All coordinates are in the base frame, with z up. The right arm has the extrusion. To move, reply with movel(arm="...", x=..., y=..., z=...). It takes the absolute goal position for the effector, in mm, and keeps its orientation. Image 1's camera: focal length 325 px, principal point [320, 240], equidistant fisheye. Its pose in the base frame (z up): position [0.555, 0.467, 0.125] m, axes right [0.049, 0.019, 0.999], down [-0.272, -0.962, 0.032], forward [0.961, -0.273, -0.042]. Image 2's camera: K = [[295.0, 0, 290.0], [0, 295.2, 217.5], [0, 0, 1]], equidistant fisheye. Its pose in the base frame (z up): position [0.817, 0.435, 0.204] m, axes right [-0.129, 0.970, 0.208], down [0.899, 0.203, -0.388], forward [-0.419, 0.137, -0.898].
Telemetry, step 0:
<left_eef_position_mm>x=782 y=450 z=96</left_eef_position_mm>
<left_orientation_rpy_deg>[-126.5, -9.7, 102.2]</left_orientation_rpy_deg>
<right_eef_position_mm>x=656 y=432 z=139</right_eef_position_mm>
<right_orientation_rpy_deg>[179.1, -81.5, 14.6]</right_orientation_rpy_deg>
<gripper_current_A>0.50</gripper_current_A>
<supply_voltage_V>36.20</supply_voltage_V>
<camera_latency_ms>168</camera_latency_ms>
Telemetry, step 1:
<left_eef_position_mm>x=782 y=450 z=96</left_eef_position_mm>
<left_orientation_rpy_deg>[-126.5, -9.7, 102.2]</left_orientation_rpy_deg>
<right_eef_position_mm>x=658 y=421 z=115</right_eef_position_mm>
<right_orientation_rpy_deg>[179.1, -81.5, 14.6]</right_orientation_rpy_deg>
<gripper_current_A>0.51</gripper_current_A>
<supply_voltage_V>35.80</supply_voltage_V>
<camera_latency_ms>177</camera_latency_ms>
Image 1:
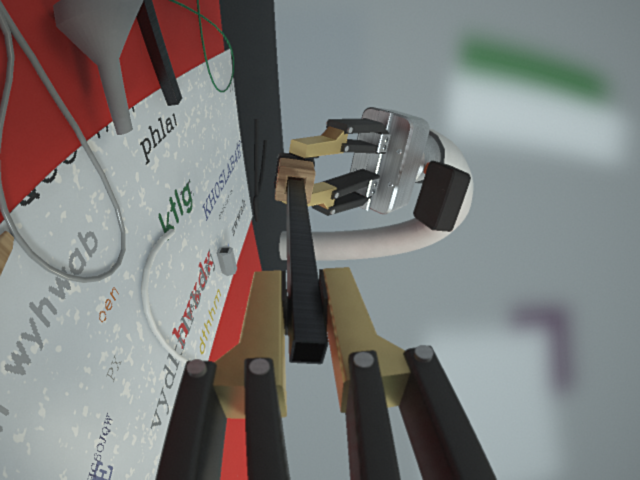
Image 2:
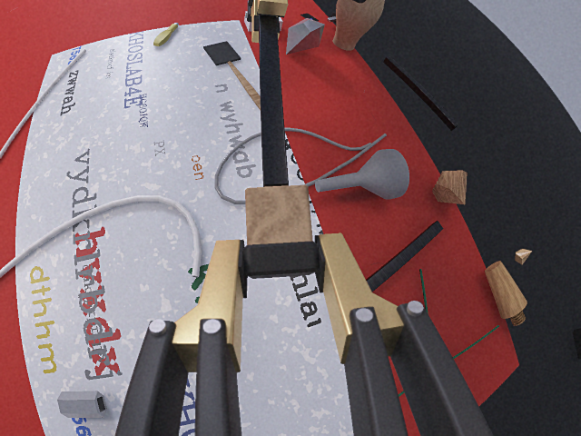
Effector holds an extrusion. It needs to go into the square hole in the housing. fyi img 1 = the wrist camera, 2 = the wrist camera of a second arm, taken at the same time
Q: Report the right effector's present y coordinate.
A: 421

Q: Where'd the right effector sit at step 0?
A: x=656 y=432 z=139

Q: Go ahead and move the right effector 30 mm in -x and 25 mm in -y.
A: movel(arm="right", x=628, y=396, z=115)
